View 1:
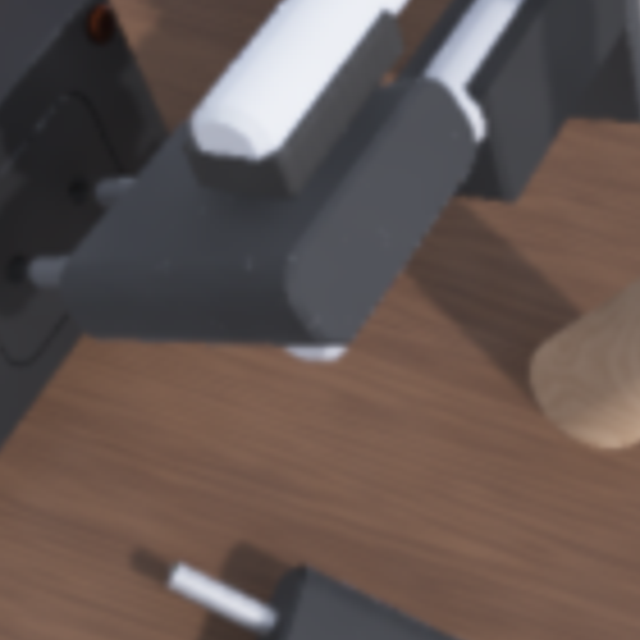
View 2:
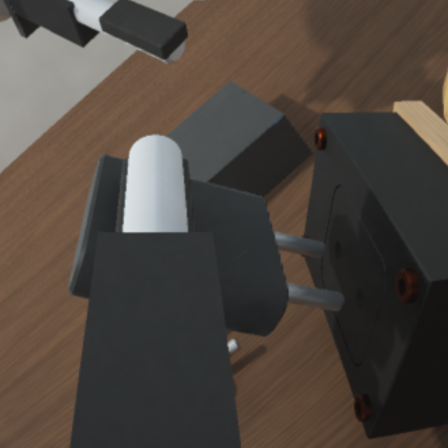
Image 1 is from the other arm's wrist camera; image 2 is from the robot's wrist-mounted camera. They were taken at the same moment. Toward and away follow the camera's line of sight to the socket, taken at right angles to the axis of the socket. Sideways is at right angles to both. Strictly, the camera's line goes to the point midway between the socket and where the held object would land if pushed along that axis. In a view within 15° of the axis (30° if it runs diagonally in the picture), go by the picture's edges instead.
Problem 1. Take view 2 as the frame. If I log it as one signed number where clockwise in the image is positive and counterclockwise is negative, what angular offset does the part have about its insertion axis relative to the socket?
2.6°

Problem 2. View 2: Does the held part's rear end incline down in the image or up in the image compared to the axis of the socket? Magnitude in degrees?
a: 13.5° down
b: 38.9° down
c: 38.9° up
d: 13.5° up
d

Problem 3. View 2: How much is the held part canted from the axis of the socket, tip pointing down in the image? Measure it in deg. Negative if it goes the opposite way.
13.5

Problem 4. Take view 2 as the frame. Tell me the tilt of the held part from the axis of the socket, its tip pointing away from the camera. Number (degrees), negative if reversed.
11.5

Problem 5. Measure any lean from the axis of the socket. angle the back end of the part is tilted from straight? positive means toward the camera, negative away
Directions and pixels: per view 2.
+11.5°

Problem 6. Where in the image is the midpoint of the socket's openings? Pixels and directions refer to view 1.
(48, 229)

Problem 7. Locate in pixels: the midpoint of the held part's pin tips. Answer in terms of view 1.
(71, 232)

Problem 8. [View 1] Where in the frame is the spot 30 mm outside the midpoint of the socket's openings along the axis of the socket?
(207, 262)

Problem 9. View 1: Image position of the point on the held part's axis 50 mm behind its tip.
(324, 212)

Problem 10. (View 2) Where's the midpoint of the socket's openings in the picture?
(348, 273)

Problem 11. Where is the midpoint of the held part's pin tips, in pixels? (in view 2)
(330, 275)

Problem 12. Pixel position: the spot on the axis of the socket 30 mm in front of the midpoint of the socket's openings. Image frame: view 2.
(226, 280)

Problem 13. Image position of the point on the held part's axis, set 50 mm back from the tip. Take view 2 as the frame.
(129, 228)

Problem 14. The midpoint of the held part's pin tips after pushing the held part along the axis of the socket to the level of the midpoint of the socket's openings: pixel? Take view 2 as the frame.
(348, 273)

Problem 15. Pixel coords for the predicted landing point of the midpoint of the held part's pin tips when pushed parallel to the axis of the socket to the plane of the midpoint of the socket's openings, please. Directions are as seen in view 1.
(49, 228)
